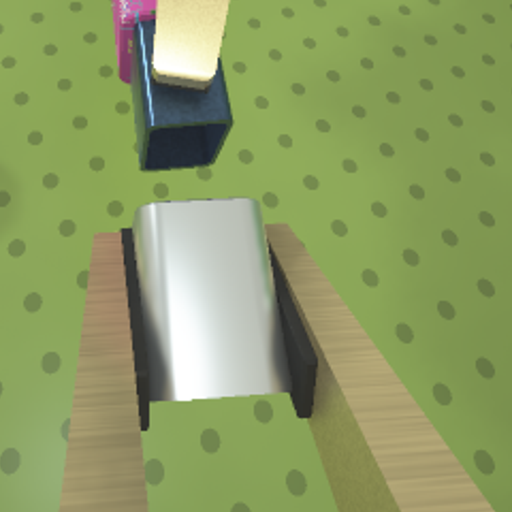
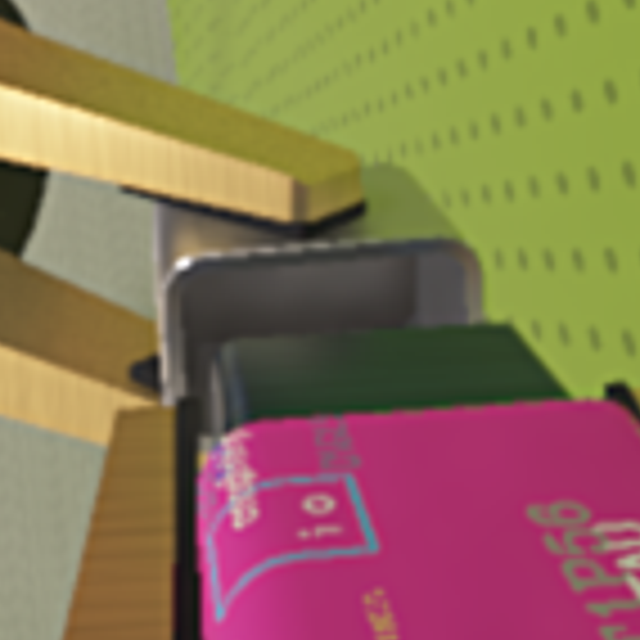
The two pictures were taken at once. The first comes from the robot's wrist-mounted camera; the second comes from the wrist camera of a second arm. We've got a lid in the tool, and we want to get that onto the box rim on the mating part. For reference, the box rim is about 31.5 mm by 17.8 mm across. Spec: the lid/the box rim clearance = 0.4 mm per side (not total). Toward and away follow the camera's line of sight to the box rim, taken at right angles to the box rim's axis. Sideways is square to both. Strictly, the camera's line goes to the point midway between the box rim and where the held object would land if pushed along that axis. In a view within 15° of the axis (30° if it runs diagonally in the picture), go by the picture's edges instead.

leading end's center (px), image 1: [188, 222]
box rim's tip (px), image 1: [182, 148]
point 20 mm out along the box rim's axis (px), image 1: [197, 246]
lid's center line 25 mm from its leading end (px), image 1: [204, 369]
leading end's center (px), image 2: [327, 344]
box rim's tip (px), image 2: [371, 419]
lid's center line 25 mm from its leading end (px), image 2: [294, 264]
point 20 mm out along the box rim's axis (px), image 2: [337, 341]
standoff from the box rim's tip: 15.8 mm
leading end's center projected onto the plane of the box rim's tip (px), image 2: [353, 406]
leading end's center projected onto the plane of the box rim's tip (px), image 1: [177, 146]
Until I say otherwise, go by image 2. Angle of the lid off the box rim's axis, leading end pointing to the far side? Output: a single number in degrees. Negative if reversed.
2
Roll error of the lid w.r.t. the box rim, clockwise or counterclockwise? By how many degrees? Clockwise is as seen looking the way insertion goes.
clockwise, 1 degree
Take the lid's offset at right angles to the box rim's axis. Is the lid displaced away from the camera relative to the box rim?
No
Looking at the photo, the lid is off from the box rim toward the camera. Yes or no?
Yes
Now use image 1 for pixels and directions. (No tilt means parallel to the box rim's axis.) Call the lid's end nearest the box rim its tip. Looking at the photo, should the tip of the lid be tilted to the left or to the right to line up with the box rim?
To the left.
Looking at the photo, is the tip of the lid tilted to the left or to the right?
To the right.
